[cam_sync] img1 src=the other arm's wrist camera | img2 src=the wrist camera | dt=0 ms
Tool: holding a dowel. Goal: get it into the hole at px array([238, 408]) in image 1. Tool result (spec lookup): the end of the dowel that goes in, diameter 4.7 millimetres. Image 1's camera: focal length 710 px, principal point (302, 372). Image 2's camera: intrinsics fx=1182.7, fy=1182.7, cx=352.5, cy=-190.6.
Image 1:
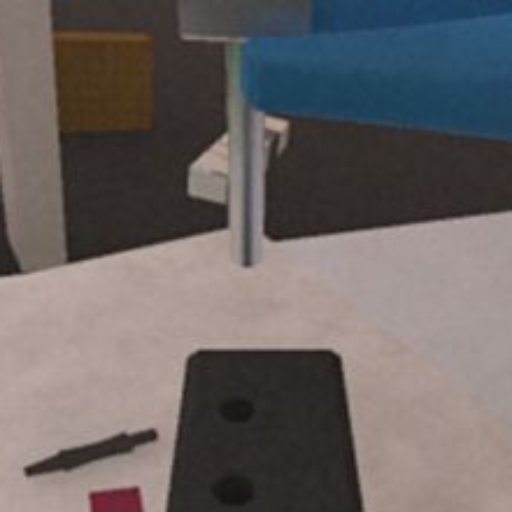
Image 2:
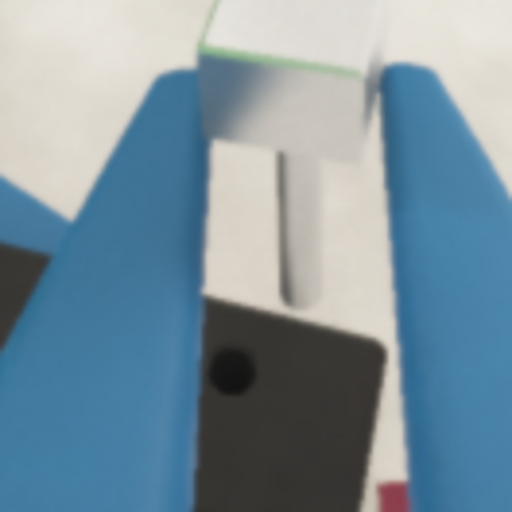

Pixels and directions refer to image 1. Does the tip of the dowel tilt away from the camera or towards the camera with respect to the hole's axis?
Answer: away
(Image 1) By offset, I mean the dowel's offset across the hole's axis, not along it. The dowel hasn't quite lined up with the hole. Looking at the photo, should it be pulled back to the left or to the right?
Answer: It should be pulled back to the left.
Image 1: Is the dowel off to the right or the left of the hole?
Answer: It's off to the right.
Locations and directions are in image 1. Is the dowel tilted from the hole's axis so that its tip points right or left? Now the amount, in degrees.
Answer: left, 1°
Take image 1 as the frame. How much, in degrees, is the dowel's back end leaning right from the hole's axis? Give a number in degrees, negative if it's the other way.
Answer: 1
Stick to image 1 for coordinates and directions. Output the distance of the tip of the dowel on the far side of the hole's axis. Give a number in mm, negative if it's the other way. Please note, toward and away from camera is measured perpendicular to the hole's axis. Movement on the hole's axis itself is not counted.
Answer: 6
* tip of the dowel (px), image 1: (246, 257)
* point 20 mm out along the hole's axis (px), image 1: (234, 301)
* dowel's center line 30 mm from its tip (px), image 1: (246, 42)
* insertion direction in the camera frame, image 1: [-0.03, 0.78, 0.62]
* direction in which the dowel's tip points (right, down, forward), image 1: [-0.05, 0.71, 0.70]
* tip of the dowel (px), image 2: (301, 289)
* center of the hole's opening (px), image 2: (232, 369)
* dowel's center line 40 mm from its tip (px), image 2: (299, 34)
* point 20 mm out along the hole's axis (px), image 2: (245, 278)
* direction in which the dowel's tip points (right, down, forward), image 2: [-0.02, 0.79, 0.61]
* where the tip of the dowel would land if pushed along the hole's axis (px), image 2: (280, 396)
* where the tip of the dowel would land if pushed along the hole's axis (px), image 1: (249, 383)
